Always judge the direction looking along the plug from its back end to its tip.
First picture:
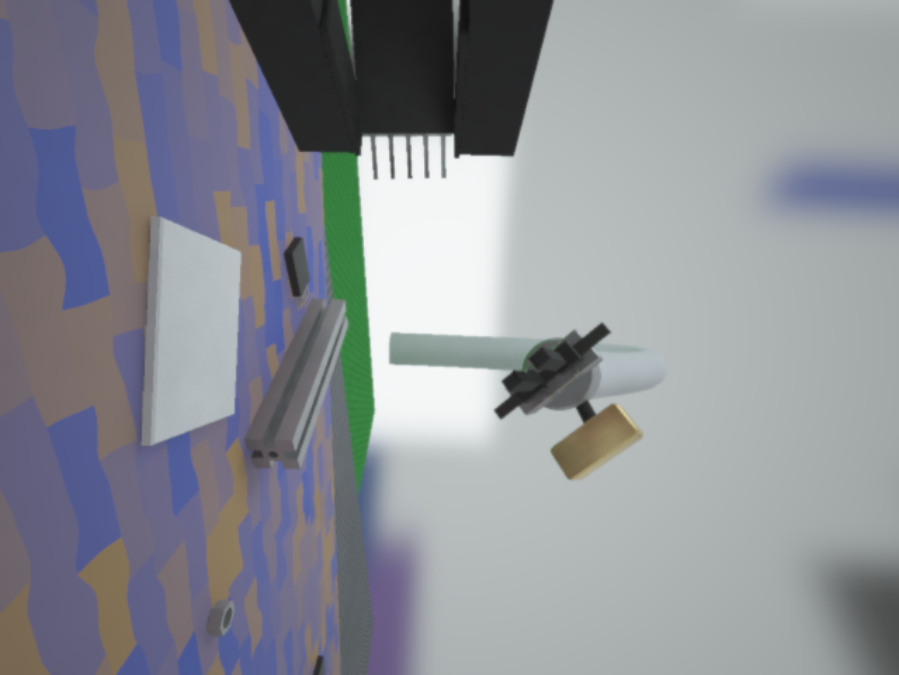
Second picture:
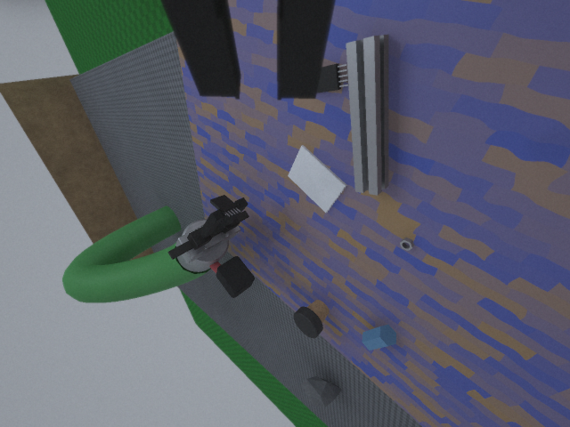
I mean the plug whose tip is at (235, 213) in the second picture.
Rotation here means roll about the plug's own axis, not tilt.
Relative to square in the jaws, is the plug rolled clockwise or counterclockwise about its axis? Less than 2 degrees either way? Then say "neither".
counterclockwise

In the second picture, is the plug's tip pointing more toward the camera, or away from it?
toward
